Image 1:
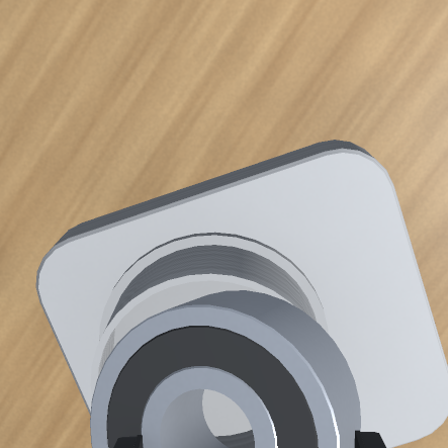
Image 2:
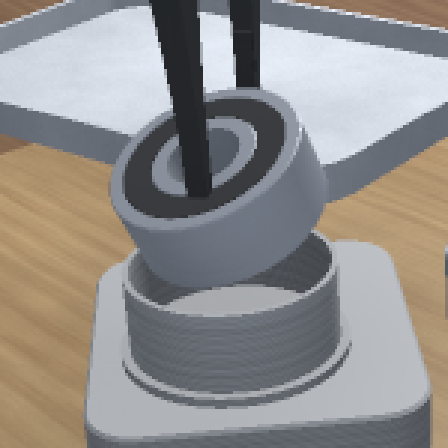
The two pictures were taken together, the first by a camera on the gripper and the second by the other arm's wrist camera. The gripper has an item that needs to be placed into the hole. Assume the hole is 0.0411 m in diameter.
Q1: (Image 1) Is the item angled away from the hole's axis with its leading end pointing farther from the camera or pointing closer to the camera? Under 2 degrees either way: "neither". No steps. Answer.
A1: Farther
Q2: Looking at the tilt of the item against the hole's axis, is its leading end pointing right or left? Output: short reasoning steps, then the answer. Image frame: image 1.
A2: Leading end at (243, 408)
10 mm back along its center line: (221, 427)
If it were straight, that would be at (243, 441)
The difference has a component of 22.5 px left
At about 6.37 px/mm, that's 22.5 / 6.37 = 3.5 mm
Its rear end leans asin(3.5 / 10) = 20° that way, so its leading end points right
Final answer: Right
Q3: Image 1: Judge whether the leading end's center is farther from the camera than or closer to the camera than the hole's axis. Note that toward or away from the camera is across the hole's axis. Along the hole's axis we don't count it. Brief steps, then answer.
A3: Image 1: leading end at (243, 408), hole at (210, 386)
Image 2: leading end at (233, 212), hole at (230, 262)
Let g be the gap along the axis, d the offset away from image 1's camera, and s the offset to the right in image 1
s ≈ 6.0 mm
In image 1 it looks 3.1 mm out along the axis: 0.48 g + 0.88 d - 0.04 s = 3.1
In image 2 it looks 10.0 mm out along the axis: 0.89 g - 0.17 d + 0.42 s = 10.0
Solving: g = 8.3 mm, d = -0.7 mm
Final answer: Closer
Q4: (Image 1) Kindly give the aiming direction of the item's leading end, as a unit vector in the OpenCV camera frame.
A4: [0.33, -0.02, 0.94]
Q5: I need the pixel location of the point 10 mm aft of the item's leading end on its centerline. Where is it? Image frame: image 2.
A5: (214, 178)
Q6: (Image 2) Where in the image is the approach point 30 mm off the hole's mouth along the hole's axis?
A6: (218, 124)
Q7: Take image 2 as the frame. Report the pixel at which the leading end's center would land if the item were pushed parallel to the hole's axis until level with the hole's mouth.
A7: (236, 249)
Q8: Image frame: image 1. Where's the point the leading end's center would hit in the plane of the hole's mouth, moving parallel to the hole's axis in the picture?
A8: (243, 384)
